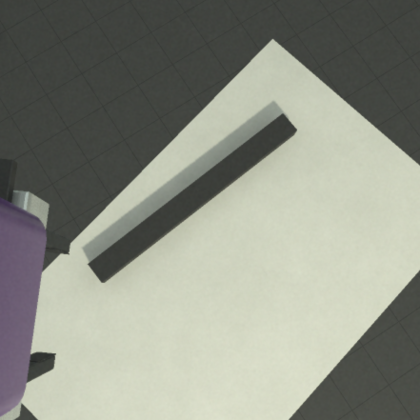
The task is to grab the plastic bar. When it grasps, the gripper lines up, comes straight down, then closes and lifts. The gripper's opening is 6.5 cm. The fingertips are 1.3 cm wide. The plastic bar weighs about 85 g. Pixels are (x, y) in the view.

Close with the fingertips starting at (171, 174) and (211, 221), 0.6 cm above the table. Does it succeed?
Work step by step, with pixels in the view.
Way in: clear.
The fingers overlap it by 1.0 cm from their tips.
Width at the pads: 2.3 cm
Once gripped, the pads press on it head-on.
Weight: about 85 g
Center of mass: (194, 197), 0.3 cm horizontally from the middle of where it's gripped
The pads can hold that.
Answer: Yes
